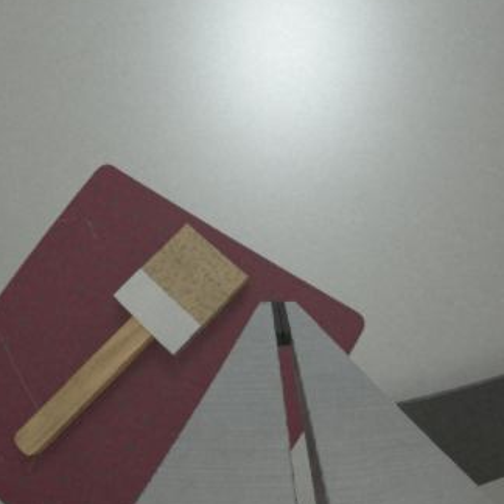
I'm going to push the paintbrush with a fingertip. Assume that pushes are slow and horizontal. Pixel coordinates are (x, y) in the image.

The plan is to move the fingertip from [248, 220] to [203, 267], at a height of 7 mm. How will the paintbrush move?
It slides along with almost no turn.
